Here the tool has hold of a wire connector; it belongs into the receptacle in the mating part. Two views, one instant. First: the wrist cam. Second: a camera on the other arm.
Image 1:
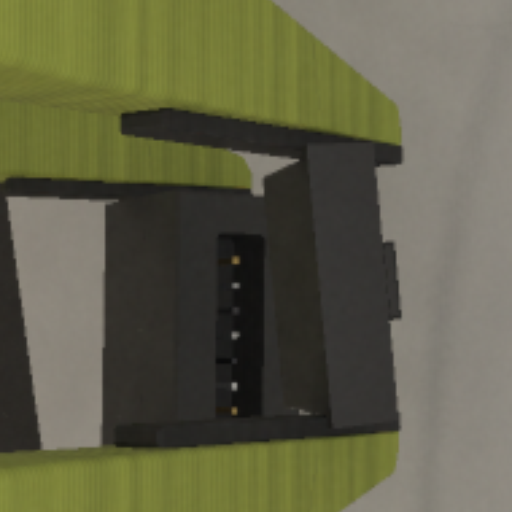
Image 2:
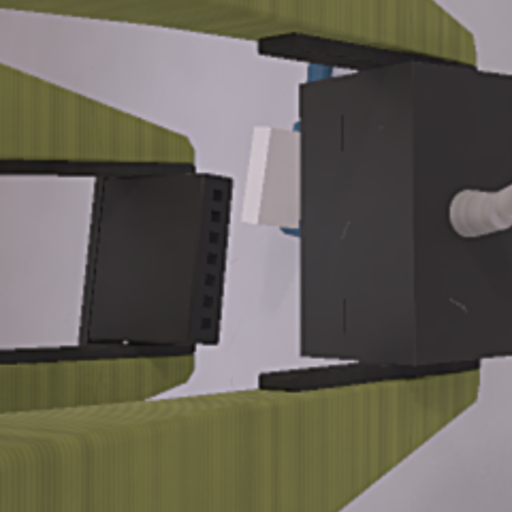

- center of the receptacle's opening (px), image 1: [240, 335]
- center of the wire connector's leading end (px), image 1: [299, 289]
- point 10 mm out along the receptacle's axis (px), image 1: [276, 335]
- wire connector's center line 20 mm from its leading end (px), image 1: [346, 284]
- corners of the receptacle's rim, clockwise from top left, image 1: [217, 232], [265, 234], [262, 437], [214, 439]
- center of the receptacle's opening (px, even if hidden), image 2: [352, 220]
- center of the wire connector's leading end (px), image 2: [212, 259]
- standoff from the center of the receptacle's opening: 27 mm
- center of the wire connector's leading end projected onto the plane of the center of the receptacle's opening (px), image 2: [316, 256]
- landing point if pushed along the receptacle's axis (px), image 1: [197, 296]

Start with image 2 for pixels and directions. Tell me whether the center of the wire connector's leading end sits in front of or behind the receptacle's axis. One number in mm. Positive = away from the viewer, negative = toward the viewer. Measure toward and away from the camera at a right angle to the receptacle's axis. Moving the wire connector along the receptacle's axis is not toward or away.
-5

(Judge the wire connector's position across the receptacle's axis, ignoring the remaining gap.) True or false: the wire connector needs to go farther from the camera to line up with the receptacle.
True

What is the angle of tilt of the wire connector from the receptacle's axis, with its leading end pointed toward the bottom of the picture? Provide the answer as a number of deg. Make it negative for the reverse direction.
1

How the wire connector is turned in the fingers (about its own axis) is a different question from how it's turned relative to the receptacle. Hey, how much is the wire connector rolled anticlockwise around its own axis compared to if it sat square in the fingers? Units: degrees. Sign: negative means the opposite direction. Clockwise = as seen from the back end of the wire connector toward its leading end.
6

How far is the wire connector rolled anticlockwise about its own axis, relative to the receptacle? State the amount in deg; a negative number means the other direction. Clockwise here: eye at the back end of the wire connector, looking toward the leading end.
6

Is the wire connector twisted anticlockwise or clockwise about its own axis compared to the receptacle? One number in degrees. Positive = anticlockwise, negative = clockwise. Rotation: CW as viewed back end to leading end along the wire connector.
6

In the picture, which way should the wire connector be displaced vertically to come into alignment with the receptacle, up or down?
Up

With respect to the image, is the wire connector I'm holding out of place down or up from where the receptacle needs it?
down

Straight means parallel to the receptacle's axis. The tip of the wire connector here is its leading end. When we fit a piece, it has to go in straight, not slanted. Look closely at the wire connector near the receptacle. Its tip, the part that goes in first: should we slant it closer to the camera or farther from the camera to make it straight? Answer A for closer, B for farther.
A

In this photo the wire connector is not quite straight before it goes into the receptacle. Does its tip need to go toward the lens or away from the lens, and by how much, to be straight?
Toward the lens, 13°

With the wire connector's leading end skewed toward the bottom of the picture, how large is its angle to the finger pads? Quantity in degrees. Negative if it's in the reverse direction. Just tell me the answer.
1

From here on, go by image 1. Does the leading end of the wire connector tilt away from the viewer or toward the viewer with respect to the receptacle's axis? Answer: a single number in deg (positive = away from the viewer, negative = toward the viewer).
13

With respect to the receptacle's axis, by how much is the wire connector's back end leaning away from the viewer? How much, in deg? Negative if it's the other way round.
-13
